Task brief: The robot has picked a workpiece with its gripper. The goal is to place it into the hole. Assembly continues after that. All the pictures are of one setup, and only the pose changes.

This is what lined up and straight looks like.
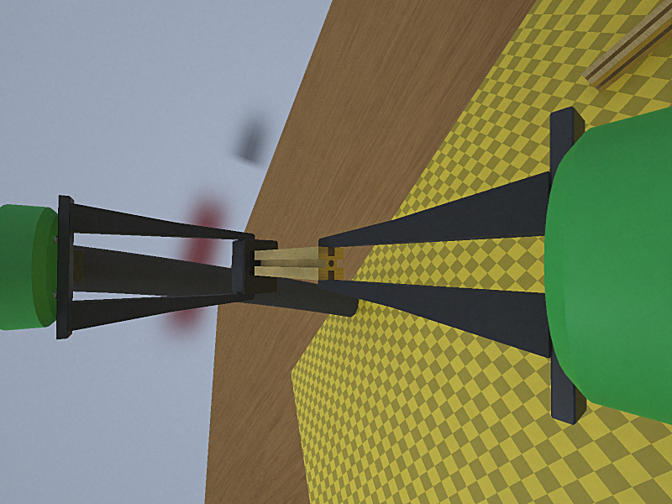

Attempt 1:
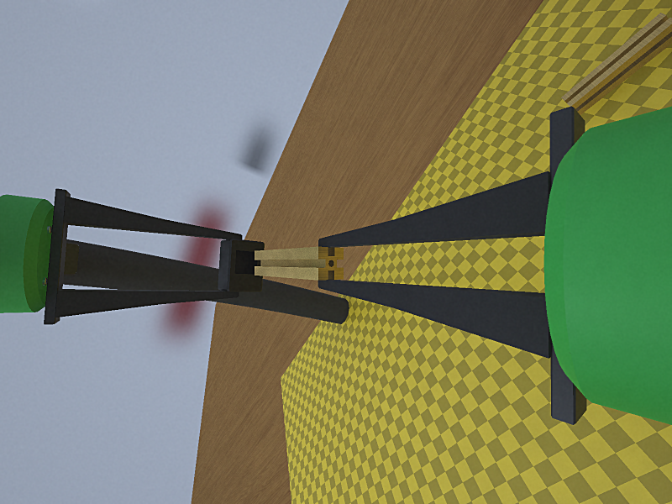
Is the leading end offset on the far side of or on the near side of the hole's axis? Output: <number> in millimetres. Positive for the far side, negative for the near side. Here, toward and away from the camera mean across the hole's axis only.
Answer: 5.0
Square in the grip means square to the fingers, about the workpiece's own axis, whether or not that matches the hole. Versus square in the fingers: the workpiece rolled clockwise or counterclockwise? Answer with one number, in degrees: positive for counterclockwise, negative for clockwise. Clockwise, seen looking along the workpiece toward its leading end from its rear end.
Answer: 0.0
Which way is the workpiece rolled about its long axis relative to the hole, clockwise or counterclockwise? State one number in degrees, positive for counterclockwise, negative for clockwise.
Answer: 3.0
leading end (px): (265, 263)
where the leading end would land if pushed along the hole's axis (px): (251, 263)
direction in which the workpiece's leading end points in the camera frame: [-0.63, 0.01, 0.78]
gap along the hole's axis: 27.3 mm

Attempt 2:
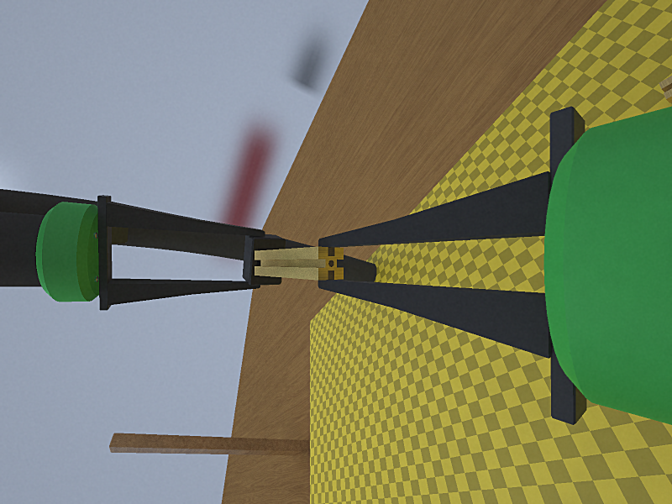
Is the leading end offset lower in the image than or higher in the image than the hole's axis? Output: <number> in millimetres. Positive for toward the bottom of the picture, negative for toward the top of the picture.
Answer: -6.0
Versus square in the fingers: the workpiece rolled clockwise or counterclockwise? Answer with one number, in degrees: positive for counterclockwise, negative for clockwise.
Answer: 0.0
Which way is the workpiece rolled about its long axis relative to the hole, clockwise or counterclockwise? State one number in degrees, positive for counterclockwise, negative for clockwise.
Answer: -0.9
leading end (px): (265, 263)
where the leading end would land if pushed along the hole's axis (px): (254, 254)
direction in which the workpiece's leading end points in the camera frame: [-0.63, 0.01, 0.78]
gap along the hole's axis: 33.6 mm

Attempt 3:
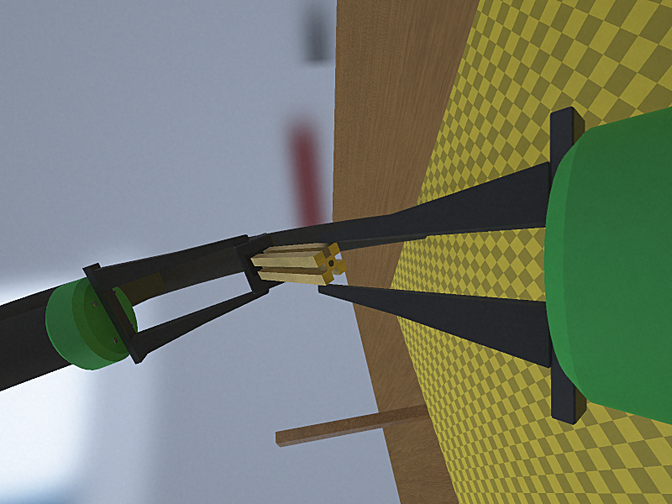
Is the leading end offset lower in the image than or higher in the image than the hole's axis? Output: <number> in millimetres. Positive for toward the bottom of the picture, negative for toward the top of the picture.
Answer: -1.2
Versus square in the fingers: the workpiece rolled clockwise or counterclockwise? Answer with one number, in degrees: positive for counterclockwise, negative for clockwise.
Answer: 29.4
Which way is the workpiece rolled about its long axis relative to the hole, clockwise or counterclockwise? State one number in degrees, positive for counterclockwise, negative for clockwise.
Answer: 5.8
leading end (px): (265, 263)
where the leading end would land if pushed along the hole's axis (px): (263, 260)
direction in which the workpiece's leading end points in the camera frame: [-0.63, 0.01, 0.78]
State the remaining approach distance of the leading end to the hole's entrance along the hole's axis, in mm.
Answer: Hard to tell from nearly end-on: roughly 0 to 23 mm. A look from the side would settle it.

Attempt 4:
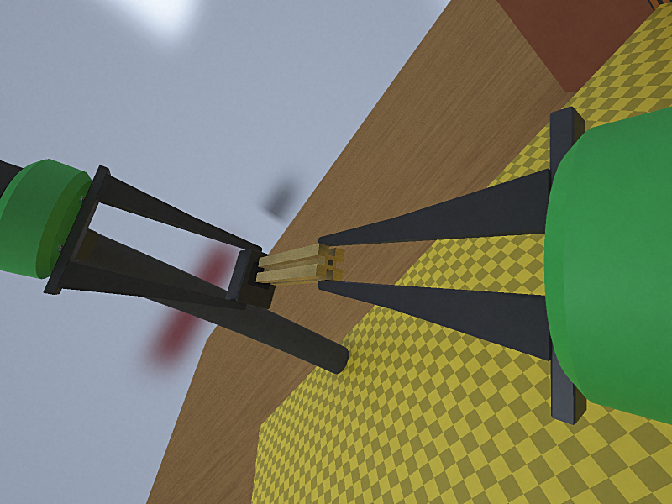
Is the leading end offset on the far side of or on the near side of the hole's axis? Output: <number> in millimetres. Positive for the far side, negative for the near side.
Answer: 1.0
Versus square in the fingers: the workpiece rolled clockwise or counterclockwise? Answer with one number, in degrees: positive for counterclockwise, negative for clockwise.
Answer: -11.2
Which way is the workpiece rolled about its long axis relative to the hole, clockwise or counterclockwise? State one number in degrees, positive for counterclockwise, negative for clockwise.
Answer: 6.1
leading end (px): (268, 272)
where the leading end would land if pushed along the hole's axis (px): (262, 272)
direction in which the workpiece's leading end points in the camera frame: [-0.60, 0.10, 0.79]
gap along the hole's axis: 12.3 mm
